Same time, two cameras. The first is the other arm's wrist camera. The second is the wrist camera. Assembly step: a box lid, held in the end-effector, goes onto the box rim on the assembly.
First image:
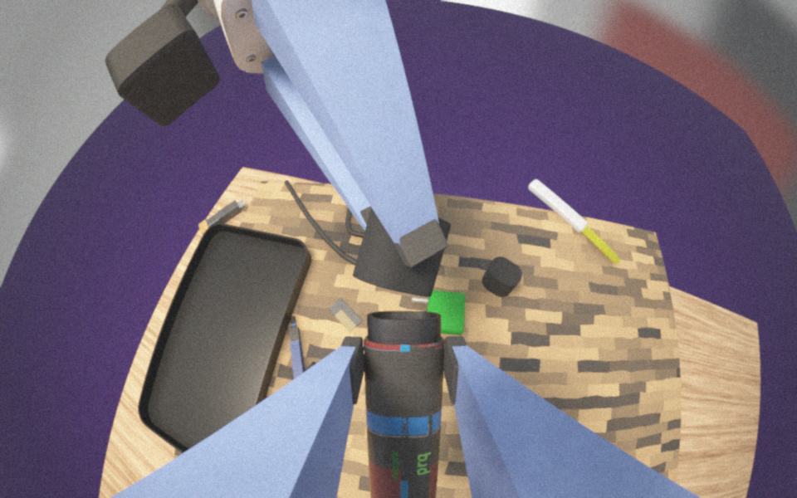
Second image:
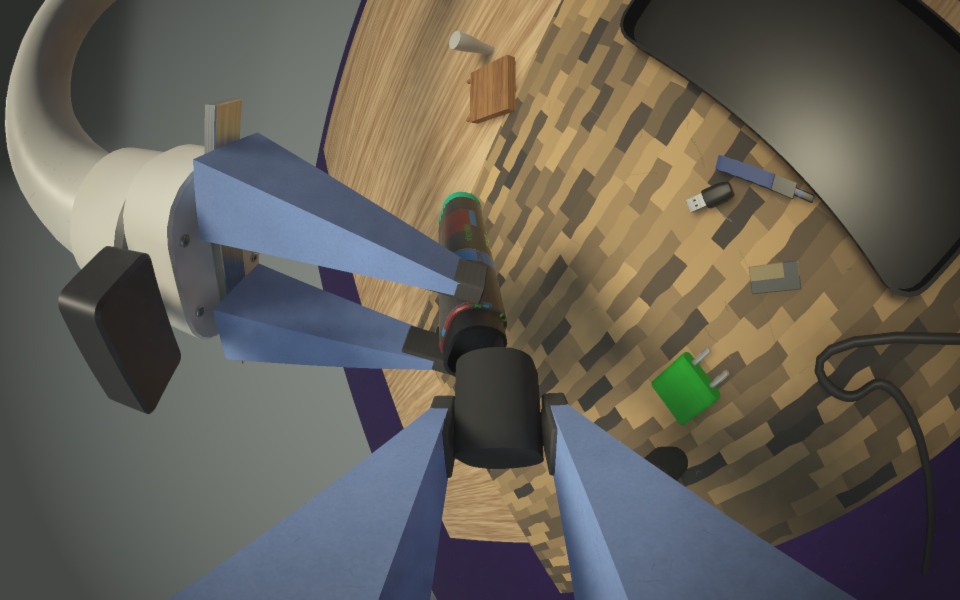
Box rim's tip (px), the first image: (404, 315)
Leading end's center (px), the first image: (392, 286)
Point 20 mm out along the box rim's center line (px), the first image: (404, 261)
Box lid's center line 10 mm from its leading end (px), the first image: (399, 261)
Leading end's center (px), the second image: (498, 370)
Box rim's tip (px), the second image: (474, 354)
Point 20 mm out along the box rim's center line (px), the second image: (480, 400)
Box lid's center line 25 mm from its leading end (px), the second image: (500, 444)
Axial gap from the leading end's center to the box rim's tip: 10 mm
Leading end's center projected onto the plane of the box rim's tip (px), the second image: (494, 347)
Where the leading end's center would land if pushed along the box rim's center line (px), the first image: (392, 312)

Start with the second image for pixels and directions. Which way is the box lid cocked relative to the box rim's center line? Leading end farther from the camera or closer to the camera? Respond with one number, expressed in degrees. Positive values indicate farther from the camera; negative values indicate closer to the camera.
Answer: -14

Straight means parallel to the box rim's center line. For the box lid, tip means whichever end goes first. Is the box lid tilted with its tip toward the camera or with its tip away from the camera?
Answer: It's tilted 14° with its tip toward the camera.

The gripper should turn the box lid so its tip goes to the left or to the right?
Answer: So the tip goes to the left.

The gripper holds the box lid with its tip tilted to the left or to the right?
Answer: The tip is tilted to the right.

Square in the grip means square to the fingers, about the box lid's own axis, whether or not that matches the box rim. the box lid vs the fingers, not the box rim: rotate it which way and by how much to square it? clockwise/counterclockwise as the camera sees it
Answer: clockwise, 13°

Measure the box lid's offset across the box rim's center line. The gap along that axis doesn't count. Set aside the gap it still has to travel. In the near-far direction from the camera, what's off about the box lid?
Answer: It's too near the camera.

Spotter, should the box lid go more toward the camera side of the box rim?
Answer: No

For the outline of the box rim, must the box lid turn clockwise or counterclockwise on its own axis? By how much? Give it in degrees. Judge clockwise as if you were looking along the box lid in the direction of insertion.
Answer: Clockwise, 36°

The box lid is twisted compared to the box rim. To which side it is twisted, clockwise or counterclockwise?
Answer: Counterclockwise

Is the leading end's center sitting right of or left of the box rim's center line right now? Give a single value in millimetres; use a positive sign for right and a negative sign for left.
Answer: 7

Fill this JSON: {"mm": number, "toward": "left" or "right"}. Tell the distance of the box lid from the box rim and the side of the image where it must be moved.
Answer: {"mm": 7, "toward": "left"}
